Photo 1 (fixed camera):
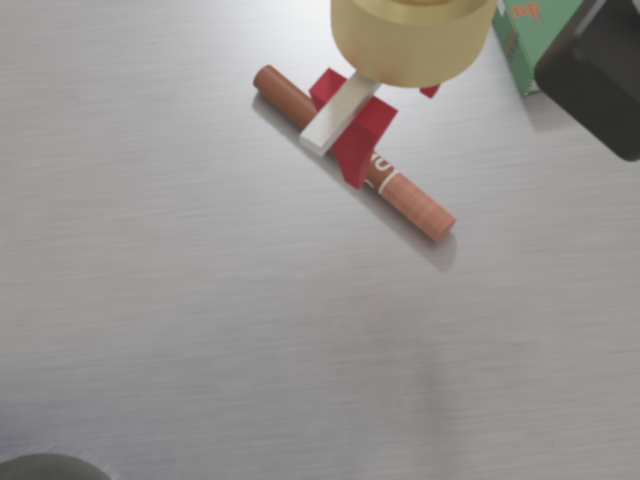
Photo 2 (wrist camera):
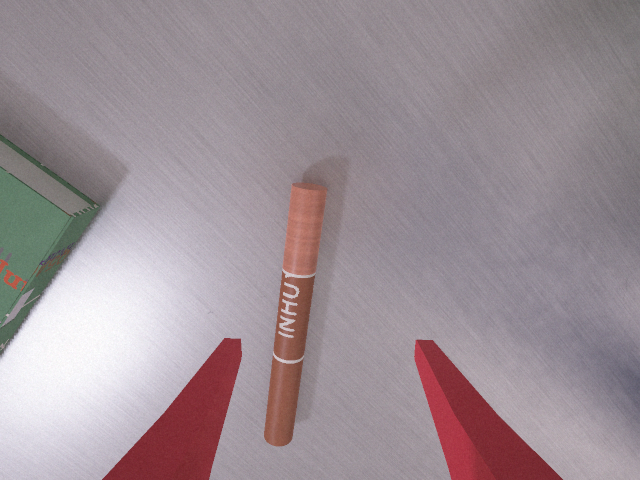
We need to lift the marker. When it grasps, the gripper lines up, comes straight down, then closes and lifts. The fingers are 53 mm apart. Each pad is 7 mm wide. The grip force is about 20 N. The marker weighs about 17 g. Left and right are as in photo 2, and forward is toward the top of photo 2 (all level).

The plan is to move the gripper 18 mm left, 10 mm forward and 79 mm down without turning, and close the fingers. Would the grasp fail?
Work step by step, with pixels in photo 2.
Open fingertips: (233, 237) and (343, 237)
Their height above the table: 3 mm
Way in: clear.
The fingers overlap it by 13 mm from their tips.
Width at the pads: 16 mm
Once gripped, the pads press on it head-on.
Weight: about 17 g
Center of mass: (292, 323), 44 mm horizontally from the middle of where it's gripped
The pads can hold that.
Answer: No.

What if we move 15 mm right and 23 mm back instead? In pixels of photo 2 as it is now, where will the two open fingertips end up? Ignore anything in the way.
(292, 408) and (456, 410)

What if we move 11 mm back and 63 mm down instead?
(268, 292) and (383, 293)

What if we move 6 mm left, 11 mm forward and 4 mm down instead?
(223, 308) and (396, 309)

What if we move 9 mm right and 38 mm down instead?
(281, 293) and (416, 294)

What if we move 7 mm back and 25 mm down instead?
(255, 325) and (398, 326)

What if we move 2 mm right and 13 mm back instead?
(249, 383) and (418, 384)

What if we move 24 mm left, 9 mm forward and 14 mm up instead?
(141, 346) and (338, 348)
